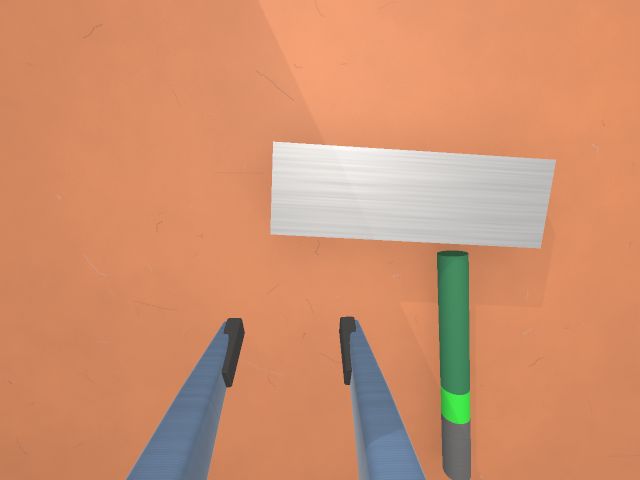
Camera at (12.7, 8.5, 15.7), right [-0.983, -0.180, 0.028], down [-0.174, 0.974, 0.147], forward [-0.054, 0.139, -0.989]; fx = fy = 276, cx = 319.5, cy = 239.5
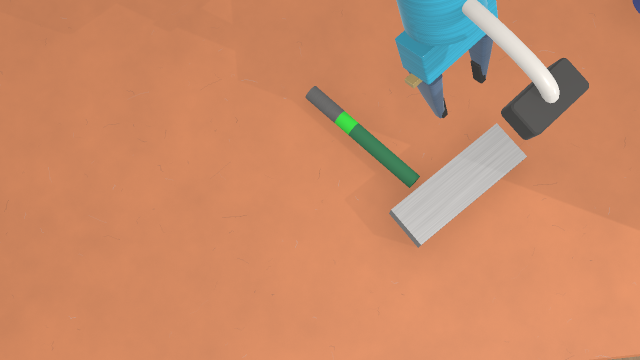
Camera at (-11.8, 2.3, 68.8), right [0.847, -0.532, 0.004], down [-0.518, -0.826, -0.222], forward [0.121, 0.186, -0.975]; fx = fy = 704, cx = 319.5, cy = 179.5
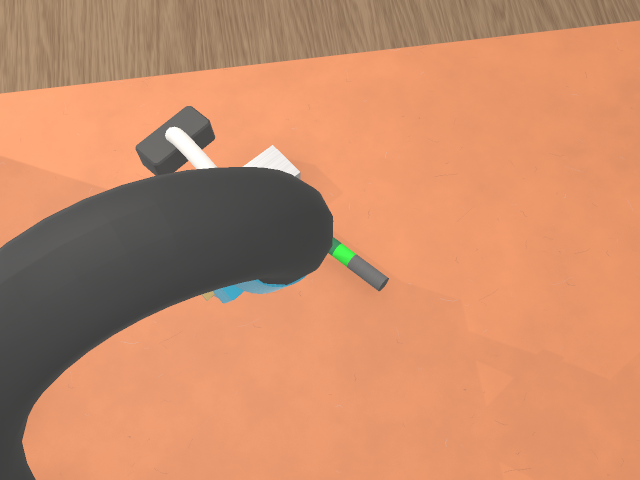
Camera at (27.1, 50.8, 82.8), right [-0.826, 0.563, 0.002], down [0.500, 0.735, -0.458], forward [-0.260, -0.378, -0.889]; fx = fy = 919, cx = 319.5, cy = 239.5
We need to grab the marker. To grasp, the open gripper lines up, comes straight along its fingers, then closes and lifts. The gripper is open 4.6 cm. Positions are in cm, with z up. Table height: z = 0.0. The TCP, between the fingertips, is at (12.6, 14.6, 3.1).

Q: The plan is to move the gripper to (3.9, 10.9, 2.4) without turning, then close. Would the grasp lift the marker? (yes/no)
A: no

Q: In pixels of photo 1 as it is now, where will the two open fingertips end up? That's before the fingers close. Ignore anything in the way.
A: (429, 276) and (518, 275)

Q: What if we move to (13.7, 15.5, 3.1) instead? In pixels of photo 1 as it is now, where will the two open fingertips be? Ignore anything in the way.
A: (218, 338) and (314, 337)

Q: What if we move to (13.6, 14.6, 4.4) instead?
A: (213, 335) and (320, 333)

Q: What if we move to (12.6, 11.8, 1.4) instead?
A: (259, 261) and (346, 260)

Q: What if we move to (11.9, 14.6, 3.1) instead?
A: (258, 327) and (353, 326)

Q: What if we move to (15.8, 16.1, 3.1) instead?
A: (173, 343) and (268, 342)

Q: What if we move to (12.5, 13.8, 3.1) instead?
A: (247, 309) and (344, 308)

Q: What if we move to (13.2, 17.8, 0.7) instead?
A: (235, 356) and (315, 355)
